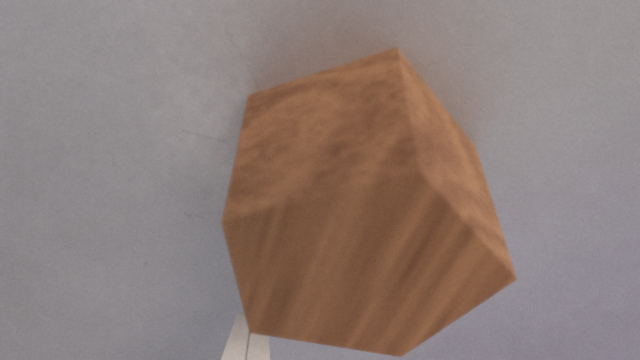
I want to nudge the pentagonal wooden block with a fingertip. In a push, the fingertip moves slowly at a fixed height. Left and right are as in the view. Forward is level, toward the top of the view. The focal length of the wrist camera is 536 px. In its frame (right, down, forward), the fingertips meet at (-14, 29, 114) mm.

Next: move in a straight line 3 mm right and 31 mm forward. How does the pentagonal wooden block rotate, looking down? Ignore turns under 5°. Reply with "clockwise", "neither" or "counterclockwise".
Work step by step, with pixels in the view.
The push goes from (253, 318) to (258, 216).
In the view, it goes mostly up.
The center of mass is at (357, 208). Projected to the push's height, it's at (356, 203).
The push's line passes left of the center of mass.
Pushing up, left of the center of mass, turns it clockwise.
Answer: clockwise

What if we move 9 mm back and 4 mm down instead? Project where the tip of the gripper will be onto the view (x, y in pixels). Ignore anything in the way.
(258, 324)

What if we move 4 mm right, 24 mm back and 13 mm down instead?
(280, 328)
